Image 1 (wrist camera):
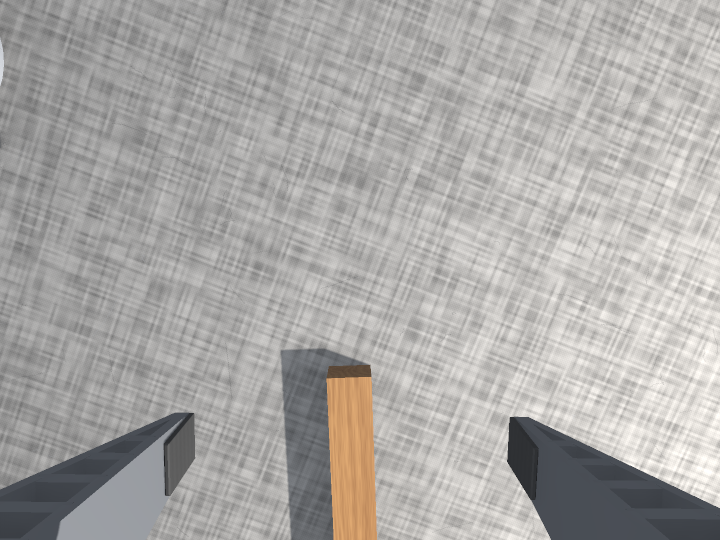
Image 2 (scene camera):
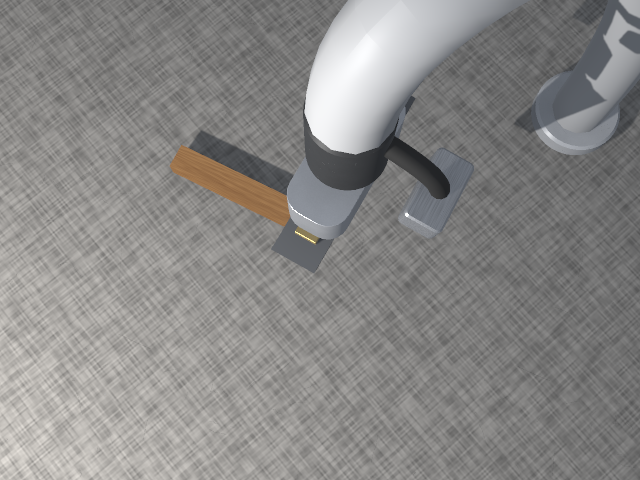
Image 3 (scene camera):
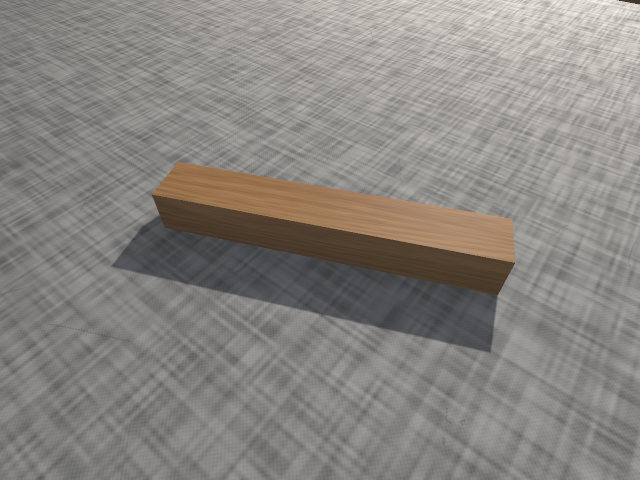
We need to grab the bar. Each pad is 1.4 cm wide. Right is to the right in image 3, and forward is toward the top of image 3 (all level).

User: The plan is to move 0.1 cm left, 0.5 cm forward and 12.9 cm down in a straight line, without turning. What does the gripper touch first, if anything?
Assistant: Nothing
